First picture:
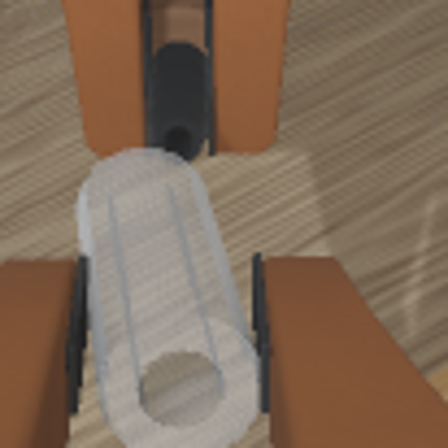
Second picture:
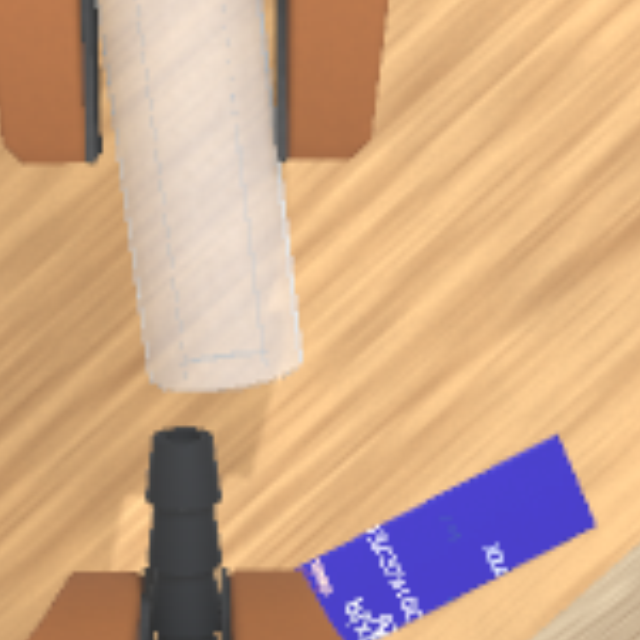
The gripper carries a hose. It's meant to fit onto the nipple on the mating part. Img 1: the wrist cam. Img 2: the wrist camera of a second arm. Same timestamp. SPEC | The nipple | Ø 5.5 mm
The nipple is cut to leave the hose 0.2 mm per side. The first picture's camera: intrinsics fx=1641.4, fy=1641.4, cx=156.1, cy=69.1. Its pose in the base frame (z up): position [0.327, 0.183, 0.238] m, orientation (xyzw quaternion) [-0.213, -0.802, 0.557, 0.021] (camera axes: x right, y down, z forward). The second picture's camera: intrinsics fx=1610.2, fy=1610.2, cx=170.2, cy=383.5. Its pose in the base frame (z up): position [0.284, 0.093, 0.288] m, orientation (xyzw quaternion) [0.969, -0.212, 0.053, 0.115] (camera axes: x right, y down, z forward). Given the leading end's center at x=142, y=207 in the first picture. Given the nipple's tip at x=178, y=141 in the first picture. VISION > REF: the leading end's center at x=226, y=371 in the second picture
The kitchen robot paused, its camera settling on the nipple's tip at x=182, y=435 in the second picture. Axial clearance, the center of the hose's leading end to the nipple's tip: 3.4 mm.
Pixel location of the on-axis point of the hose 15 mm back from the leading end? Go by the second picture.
x=199, y=165

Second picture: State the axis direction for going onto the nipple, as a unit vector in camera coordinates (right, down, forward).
[0.02, 0.96, 0.27]

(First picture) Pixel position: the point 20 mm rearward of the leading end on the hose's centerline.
x=166, y=319

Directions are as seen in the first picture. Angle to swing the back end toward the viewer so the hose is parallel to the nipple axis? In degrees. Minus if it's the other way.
0

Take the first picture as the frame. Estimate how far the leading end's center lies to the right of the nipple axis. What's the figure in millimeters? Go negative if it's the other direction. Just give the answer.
-2.8

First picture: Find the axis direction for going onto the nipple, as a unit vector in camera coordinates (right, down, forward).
[0.02, -0.33, 0.94]

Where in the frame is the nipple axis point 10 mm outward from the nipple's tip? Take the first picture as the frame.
x=178, y=188

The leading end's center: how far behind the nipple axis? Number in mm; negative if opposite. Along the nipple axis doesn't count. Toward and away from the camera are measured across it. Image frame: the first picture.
4.8

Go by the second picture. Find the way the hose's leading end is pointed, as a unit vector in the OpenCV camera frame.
[0.13, 0.96, 0.26]

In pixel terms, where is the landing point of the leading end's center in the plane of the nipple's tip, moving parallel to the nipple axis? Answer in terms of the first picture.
x=143, y=191

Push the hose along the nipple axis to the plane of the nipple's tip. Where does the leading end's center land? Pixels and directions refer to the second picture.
x=226, y=416

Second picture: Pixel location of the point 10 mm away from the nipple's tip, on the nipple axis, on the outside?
x=179, y=296

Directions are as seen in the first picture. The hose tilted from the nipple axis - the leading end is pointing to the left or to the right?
Left
